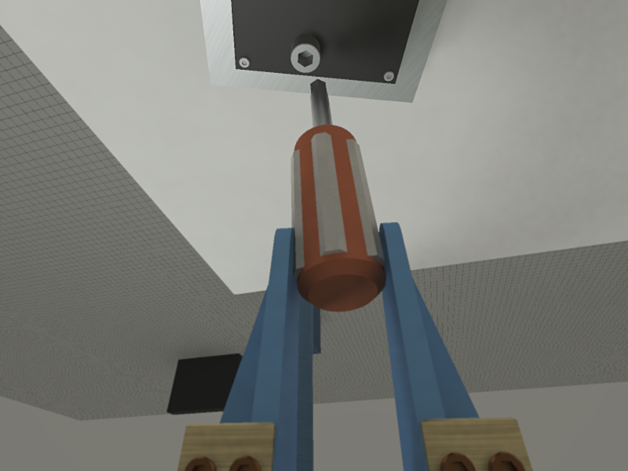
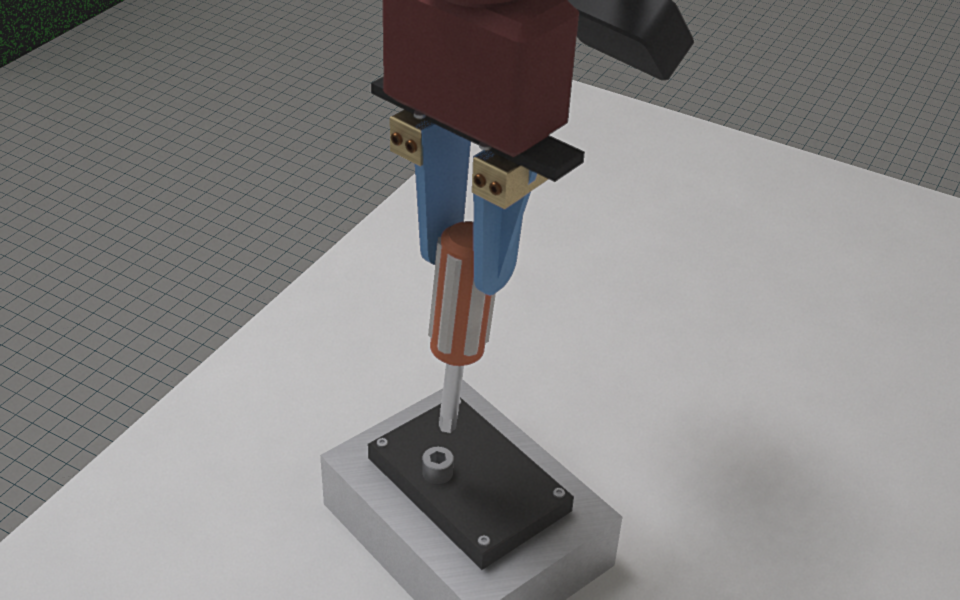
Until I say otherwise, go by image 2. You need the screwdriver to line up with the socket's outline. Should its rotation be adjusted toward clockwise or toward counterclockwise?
It should be adjusted toward clockwise.
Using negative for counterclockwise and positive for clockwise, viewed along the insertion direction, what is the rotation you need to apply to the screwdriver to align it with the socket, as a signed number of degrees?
+10.3°
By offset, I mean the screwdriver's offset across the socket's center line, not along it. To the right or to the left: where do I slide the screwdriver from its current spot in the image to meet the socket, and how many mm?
To the left, 4.4 mm
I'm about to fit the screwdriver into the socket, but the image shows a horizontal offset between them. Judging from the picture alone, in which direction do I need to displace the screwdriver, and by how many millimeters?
Left, 4.4 mm.
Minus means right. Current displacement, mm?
-4.4 mm
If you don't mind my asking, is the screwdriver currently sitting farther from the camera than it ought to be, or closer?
closer
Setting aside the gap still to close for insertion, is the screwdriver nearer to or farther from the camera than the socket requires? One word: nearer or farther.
nearer
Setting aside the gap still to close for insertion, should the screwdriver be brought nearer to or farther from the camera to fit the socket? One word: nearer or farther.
farther
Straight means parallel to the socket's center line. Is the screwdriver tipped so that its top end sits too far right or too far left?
right
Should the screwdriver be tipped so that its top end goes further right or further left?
left
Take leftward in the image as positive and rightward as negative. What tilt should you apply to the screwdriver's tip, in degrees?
-4.1°
